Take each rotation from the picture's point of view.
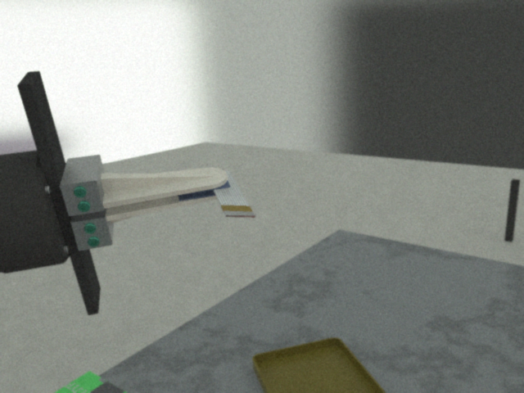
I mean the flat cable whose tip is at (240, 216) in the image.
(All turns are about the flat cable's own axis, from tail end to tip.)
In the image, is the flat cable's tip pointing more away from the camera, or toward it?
Toward
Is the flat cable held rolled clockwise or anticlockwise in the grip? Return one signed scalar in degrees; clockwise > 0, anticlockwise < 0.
+14.4
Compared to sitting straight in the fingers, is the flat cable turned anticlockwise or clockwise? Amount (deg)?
Clockwise, 14.4 degrees
